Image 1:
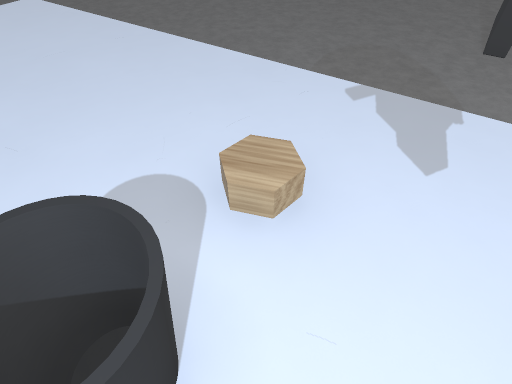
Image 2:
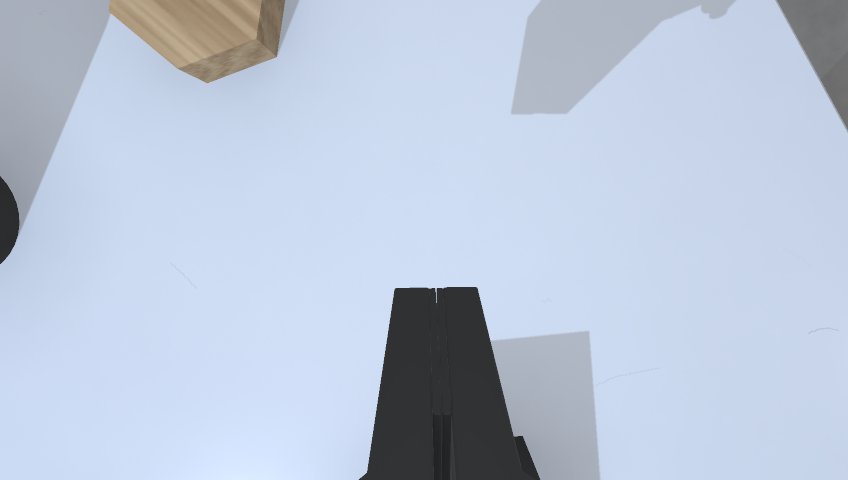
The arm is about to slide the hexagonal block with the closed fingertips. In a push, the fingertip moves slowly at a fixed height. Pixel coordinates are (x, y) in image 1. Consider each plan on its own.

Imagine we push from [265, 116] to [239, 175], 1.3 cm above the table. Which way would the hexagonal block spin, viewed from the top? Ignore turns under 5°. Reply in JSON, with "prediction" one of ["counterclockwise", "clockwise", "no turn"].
{"prediction": "counterclockwise"}

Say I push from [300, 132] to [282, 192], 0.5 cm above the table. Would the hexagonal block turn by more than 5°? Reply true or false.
true

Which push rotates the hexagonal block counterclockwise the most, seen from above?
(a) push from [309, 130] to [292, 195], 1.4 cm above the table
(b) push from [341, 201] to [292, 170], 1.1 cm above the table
(b)

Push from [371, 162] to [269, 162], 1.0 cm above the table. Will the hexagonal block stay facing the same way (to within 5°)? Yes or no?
No

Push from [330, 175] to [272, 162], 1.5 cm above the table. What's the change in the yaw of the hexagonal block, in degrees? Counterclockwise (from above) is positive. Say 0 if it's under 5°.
20
